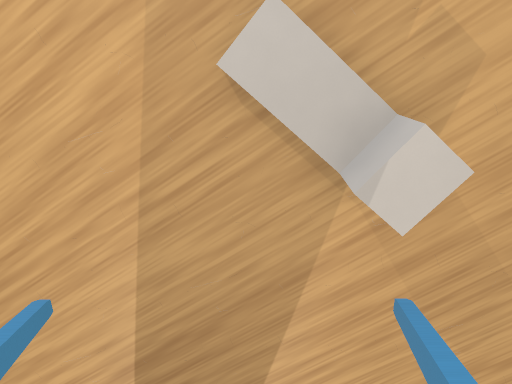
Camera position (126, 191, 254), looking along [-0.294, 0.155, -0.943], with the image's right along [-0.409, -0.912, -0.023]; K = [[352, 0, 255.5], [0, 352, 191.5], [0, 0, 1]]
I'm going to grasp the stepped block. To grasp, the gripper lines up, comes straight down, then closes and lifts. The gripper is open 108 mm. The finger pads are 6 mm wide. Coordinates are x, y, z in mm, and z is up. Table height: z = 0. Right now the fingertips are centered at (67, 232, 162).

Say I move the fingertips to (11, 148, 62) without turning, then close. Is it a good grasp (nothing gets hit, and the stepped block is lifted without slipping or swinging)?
No
